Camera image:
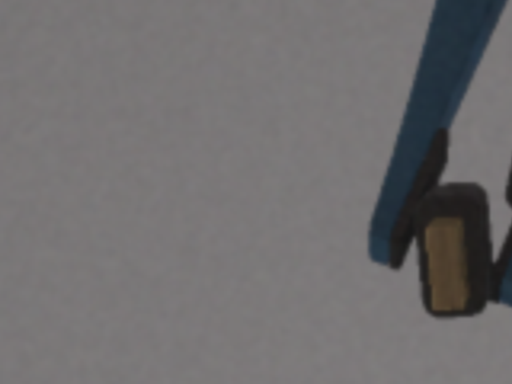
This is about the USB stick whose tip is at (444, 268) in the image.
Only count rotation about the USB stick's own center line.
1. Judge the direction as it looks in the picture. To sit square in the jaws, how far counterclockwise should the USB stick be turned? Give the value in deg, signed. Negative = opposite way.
-21
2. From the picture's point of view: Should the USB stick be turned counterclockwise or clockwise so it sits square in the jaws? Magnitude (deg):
21° clockwise
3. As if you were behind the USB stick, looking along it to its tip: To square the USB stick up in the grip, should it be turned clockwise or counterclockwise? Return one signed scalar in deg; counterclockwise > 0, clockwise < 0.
21
